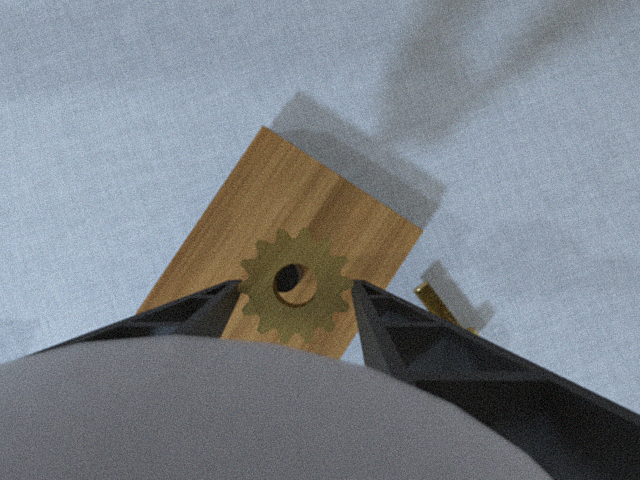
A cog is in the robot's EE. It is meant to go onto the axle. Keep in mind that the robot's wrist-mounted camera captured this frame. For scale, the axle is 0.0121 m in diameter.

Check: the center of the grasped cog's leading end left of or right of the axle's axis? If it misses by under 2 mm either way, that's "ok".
right

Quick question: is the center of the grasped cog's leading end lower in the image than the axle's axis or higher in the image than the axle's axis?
lower

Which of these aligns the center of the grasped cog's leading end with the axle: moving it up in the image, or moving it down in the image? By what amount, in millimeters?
2.2 mm up
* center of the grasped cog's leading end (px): (296, 283)
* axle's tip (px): (282, 276)
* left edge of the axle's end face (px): (267, 276)
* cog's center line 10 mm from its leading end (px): (295, 284)
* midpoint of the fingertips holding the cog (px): (296, 285)
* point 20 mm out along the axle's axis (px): (278, 278)
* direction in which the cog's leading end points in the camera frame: [0.00, 0.05, 1.00]

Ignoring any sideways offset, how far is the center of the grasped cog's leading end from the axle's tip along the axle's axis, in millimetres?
Unclear when looking along the axis: probably 0 to 10 mm. A side view would settle it.
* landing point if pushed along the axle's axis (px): (297, 282)
